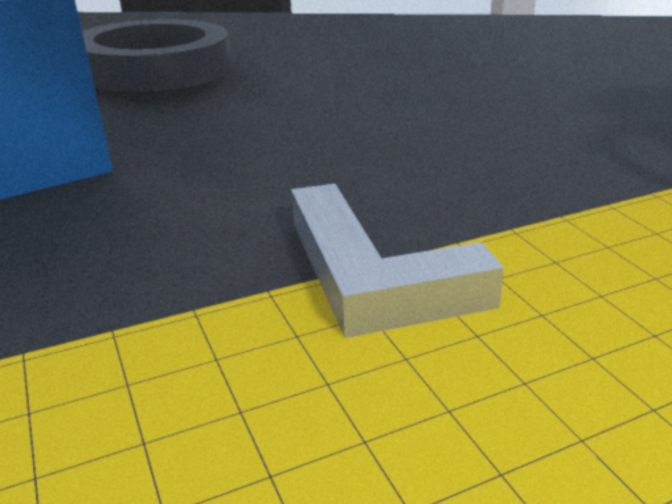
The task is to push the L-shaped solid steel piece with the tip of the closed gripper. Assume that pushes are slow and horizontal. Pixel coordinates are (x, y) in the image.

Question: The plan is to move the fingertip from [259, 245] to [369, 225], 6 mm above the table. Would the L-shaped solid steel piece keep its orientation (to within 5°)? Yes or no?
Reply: No
